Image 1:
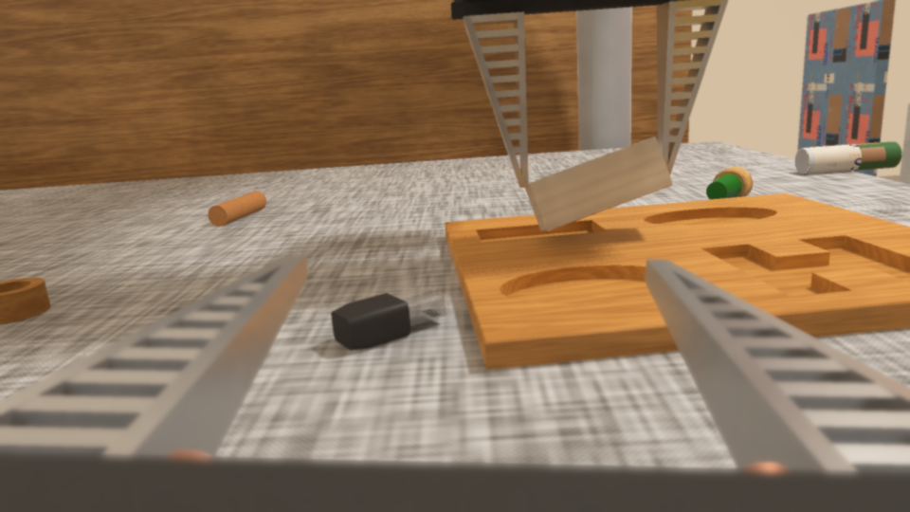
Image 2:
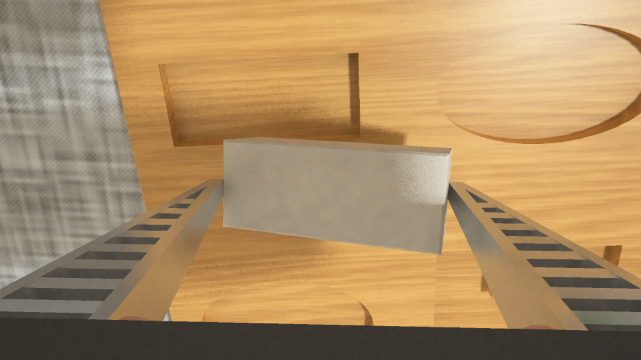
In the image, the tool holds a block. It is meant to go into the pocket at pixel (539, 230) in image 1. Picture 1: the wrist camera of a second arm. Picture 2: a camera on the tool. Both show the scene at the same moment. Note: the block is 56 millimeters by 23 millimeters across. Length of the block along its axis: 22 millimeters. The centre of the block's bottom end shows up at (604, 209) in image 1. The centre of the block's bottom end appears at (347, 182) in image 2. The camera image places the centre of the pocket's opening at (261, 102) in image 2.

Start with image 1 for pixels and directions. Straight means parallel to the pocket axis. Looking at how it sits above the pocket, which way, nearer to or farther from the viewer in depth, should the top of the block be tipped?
Toward the viewer

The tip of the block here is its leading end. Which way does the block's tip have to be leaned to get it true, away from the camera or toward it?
Away

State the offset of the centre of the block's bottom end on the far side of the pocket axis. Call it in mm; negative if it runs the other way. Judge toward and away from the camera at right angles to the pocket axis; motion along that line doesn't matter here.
-15.1

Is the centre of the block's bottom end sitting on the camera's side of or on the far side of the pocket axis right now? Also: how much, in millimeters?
Camera's side, 15.1 mm

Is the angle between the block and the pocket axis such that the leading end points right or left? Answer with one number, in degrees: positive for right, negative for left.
19

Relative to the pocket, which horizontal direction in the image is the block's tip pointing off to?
Right

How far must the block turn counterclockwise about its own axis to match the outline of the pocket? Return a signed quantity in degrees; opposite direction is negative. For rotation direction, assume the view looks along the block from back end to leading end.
3

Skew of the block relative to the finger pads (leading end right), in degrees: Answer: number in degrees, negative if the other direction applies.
16

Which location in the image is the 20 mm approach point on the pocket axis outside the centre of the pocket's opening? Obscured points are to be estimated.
(538, 188)

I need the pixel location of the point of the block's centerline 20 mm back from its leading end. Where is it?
(588, 166)

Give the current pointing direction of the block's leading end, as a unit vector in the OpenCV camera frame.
[0.35, 0.94, 0.03]

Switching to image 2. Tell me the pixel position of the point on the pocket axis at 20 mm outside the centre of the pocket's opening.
(249, 118)

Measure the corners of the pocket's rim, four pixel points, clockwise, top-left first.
(158, 64), (358, 52), (360, 138), (173, 146)

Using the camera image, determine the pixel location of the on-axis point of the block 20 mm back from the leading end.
(326, 192)

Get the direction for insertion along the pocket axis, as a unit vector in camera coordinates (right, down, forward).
[0.03, -0.37, 0.93]

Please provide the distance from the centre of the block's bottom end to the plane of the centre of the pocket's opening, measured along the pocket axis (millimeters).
12.2 mm

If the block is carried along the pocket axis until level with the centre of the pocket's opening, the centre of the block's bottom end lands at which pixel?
(346, 167)

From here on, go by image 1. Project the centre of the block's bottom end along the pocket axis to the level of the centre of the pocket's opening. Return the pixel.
(604, 236)

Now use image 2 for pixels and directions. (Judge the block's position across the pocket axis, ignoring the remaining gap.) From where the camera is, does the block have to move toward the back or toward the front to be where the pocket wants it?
front

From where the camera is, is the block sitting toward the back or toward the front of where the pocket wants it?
back
